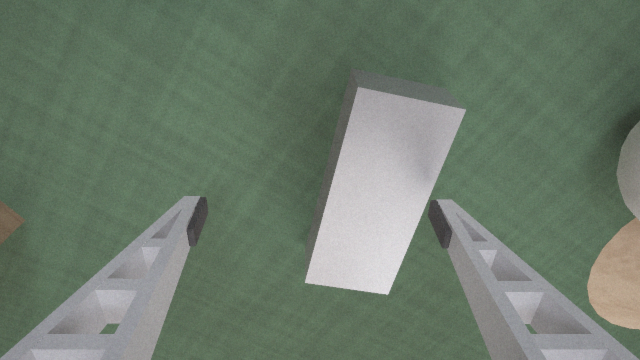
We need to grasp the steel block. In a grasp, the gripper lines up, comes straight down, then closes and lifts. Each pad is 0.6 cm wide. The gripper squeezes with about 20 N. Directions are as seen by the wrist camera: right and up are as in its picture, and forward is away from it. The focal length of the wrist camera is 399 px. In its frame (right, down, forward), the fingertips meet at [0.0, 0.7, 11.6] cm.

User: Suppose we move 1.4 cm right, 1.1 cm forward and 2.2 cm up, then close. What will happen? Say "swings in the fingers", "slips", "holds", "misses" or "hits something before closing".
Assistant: holds

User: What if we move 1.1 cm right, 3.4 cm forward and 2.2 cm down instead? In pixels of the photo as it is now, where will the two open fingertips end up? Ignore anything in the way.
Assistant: [262, 257] and [433, 259]

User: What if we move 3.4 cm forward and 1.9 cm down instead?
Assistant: [233, 250] and [404, 252]

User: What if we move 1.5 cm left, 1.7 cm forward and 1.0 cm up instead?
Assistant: [176, 170] and [369, 173]

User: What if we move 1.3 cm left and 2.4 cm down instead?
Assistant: [163, 288] and [385, 289]

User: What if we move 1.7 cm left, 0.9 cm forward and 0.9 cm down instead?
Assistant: [160, 232] and [366, 234]

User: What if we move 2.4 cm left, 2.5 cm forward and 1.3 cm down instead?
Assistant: [158, 237] and [341, 239]
